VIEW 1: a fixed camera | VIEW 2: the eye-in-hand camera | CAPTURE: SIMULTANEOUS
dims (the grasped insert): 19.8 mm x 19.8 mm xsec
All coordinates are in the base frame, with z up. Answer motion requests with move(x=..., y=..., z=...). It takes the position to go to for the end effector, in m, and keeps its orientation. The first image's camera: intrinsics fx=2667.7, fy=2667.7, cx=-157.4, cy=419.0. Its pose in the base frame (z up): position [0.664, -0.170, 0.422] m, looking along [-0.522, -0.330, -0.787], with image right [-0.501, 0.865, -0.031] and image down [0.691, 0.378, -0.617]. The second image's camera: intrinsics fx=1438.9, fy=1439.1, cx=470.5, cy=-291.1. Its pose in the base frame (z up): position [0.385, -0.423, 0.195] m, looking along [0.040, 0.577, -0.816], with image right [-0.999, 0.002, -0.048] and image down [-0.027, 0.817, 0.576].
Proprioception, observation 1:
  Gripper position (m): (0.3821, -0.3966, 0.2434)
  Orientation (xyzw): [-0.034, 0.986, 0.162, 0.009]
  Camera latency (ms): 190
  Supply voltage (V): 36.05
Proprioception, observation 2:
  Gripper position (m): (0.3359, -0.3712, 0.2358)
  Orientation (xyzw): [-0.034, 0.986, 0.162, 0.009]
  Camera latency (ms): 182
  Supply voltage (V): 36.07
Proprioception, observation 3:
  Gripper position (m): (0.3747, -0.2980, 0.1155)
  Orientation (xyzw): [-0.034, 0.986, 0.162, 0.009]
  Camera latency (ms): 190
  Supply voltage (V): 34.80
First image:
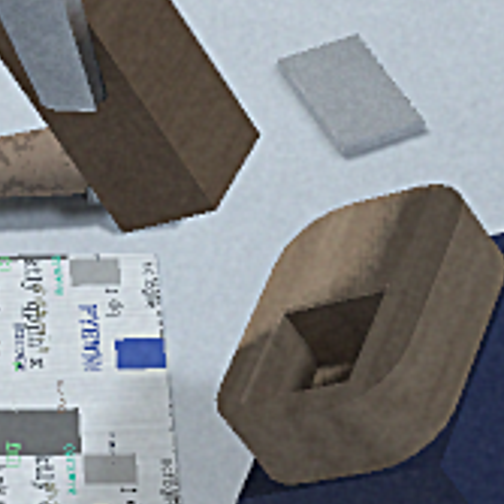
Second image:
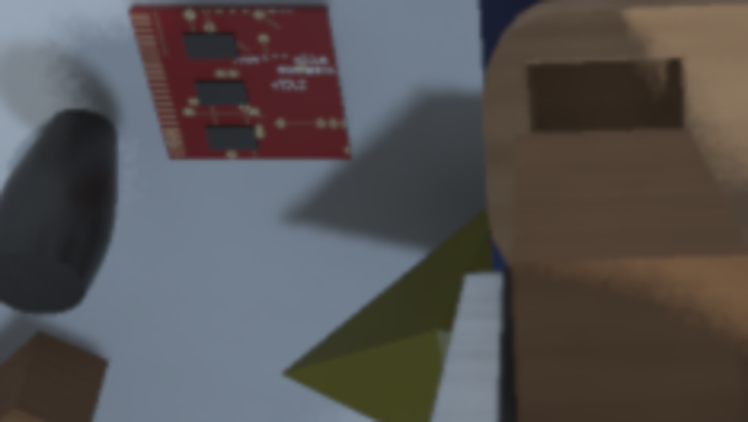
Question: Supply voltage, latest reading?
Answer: 34.80 V

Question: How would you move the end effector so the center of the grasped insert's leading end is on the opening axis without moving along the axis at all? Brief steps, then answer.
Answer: Now at (0.3747, -0.2980, 0.1155)
Move by (0.0002, 0.0000, 0.0000)
x: 0.3747 + 0.0002 = 0.3749
y: -0.2980 + 0.0000 = -0.2980
z: 0.1155 + 0.0000 = 0.1155
Answer: move(x=0.3749, y=-0.2980, z=0.1155)

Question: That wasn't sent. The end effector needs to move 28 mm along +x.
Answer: move(x=0.4027, y=-0.2980, z=0.1155)
